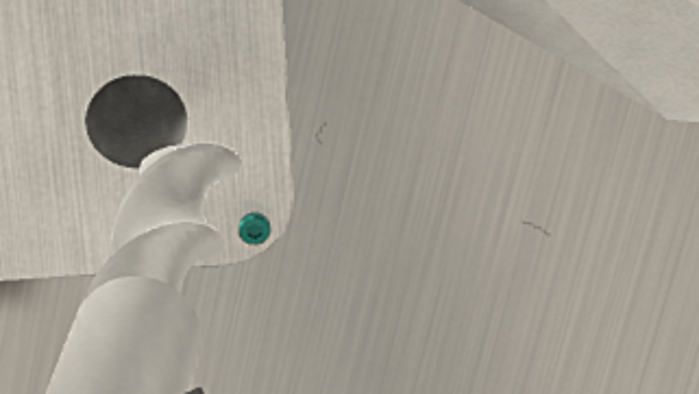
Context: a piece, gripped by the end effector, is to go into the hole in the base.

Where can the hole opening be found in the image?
(136,121)

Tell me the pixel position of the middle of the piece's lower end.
(190,165)

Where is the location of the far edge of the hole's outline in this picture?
(135,168)

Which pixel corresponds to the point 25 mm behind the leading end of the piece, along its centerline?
(171,226)

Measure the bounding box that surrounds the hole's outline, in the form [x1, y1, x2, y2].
[85, 74, 187, 168]

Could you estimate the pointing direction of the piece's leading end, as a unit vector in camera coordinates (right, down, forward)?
[0.00, -0.24, 0.97]

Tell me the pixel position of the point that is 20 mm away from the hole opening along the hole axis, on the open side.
(133,186)

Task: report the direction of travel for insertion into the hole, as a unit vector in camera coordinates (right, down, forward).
[-0.08, -0.37, 0.92]

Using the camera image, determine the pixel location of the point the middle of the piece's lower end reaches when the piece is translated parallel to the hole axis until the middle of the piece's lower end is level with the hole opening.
(190,110)

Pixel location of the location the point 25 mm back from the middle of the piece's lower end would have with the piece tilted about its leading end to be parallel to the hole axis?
(190,255)

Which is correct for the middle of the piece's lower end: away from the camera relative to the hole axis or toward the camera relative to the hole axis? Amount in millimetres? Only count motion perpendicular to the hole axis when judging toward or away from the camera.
Toward, 1.8 mm

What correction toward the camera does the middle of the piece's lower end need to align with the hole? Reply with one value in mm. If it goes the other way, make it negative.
-1.8

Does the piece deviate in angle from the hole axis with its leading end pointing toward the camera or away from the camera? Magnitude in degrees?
Away, 8°

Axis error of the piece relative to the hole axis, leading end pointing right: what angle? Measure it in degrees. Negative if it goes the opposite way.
5

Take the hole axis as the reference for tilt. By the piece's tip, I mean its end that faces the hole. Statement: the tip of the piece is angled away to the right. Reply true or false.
true

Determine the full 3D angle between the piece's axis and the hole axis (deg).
9°
